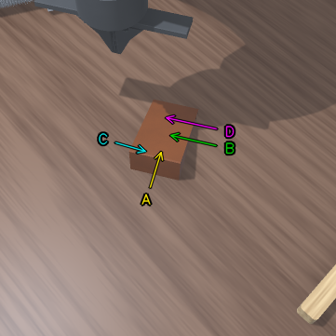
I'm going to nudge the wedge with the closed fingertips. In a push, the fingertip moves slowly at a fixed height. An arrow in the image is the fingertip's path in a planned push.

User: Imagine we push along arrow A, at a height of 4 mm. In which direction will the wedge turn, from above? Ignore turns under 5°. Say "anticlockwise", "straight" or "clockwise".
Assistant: straight
